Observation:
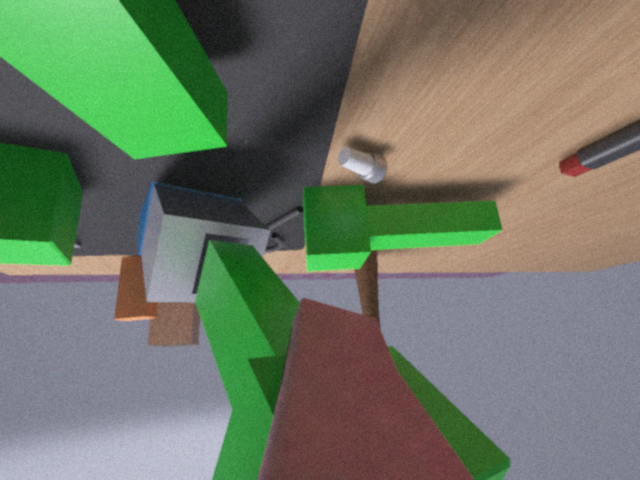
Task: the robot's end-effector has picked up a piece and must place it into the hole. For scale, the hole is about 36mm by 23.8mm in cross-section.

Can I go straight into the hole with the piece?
Yes. It's lined up and straight, so slide it straight in.
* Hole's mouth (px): [220, 265]
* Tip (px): [224, 273]
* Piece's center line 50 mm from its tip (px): [254, 327]
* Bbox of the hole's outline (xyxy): [191, 233, 249, 295]
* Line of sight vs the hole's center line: 29°
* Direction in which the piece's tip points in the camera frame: [-0.49, -0.37, 0.79]
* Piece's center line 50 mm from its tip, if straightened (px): [253, 327]
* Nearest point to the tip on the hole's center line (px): [224, 273]
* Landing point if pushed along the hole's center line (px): [220, 265]
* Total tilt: 0°
